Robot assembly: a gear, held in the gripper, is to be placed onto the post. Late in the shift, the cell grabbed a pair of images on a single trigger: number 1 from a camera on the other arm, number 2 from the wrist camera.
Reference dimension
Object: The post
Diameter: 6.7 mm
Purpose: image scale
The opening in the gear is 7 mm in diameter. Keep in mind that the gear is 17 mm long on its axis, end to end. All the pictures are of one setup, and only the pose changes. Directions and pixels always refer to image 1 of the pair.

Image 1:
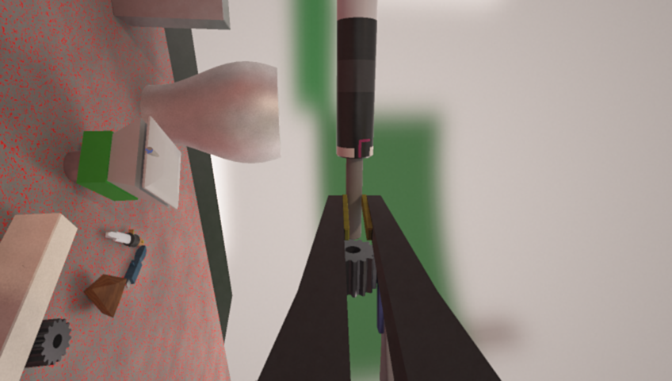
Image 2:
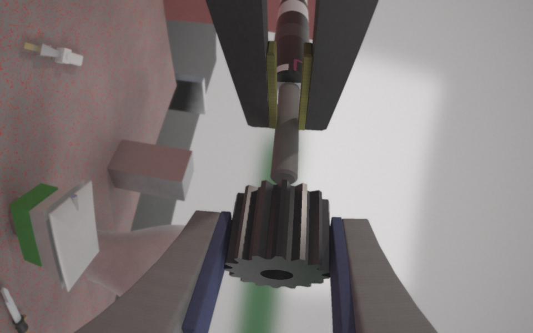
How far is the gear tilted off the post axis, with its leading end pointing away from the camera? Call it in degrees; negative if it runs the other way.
1

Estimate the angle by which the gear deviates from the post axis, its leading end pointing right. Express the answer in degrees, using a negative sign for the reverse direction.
0

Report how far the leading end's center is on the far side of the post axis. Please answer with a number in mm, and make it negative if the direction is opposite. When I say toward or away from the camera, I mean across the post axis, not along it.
1

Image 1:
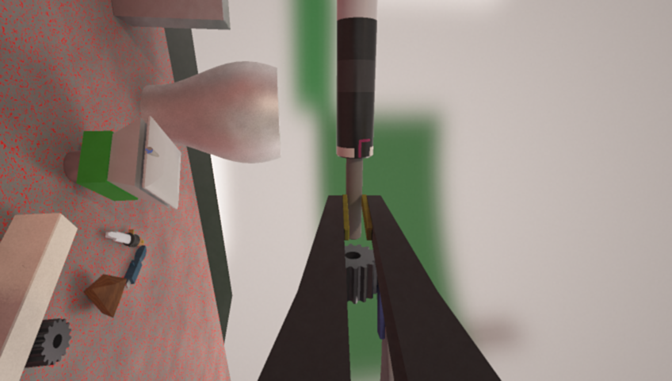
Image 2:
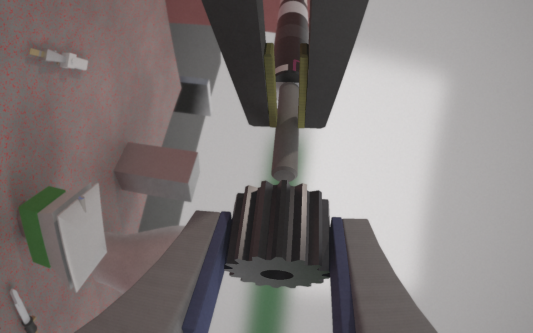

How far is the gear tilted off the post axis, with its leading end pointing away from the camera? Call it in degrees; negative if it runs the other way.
0

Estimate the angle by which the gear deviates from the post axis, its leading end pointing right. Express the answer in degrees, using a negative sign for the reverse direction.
0

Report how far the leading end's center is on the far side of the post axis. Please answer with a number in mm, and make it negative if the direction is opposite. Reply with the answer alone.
0

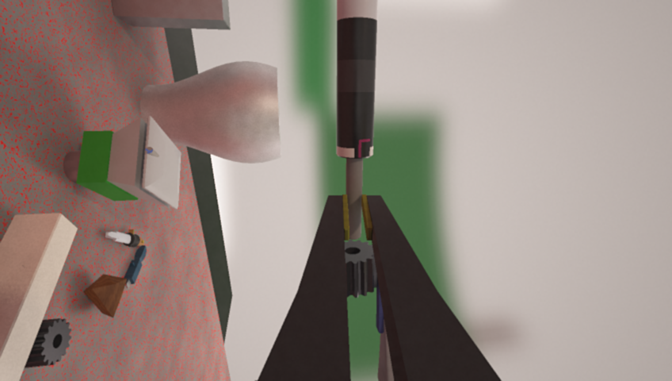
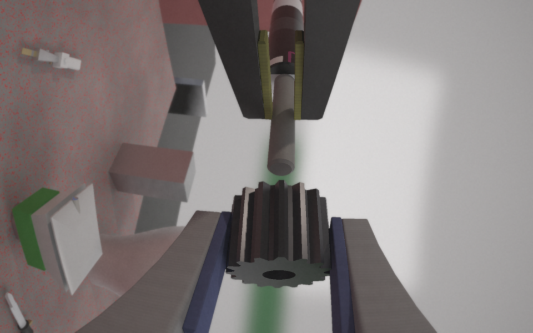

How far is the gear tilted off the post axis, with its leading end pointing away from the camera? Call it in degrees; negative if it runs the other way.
0

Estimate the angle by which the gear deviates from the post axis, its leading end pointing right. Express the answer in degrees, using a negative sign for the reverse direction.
-2

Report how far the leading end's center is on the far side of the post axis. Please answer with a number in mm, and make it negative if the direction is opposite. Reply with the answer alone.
3

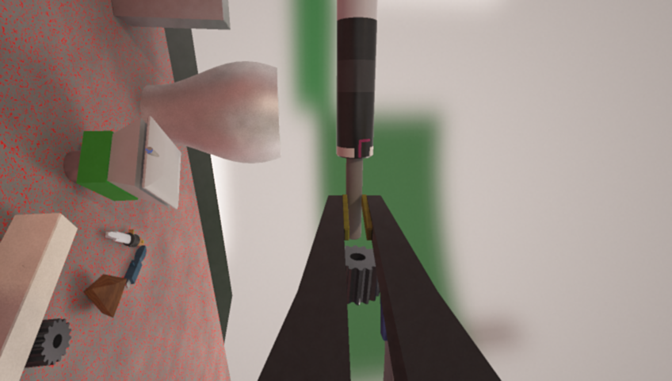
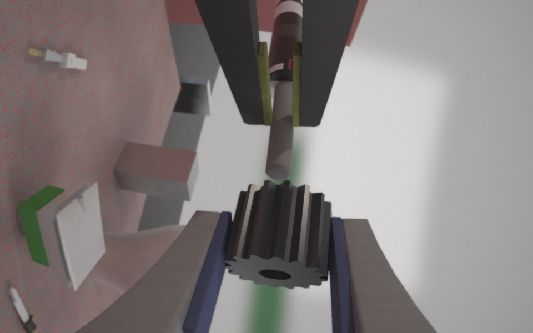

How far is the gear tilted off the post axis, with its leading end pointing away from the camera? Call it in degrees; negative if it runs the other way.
0

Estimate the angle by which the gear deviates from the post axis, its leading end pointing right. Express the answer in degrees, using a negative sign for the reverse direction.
3
